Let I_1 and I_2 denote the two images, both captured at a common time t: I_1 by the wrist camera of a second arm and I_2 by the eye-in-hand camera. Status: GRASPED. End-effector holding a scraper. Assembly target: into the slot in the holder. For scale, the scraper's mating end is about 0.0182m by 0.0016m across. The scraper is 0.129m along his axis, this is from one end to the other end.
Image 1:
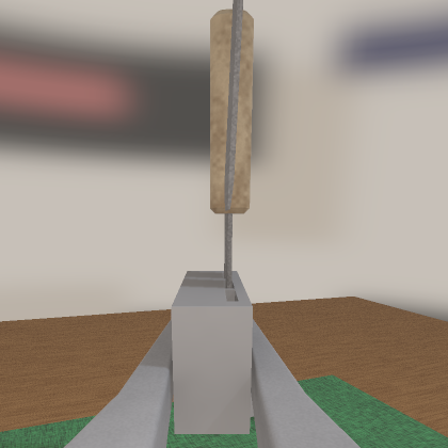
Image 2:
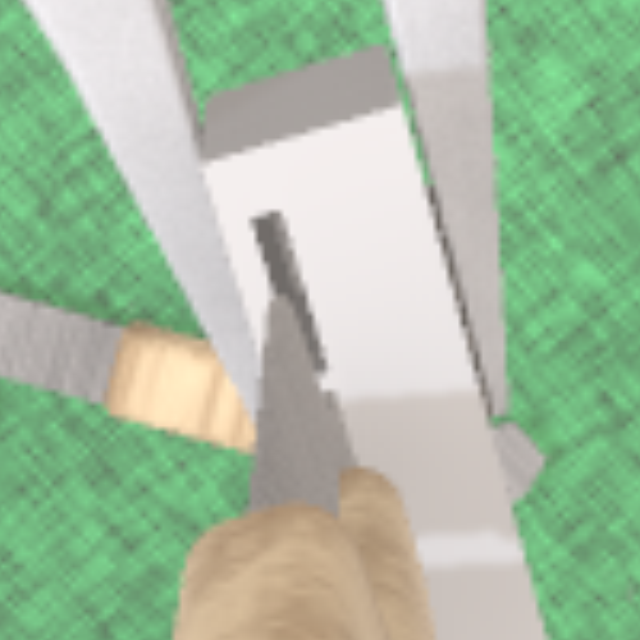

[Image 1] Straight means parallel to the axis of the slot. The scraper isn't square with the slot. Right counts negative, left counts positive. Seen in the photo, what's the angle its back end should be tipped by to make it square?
2°
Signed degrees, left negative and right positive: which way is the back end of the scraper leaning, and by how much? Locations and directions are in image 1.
+2°
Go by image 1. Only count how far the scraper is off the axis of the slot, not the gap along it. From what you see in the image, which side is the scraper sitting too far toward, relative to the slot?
The left
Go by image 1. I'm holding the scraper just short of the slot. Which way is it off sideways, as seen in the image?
Left.
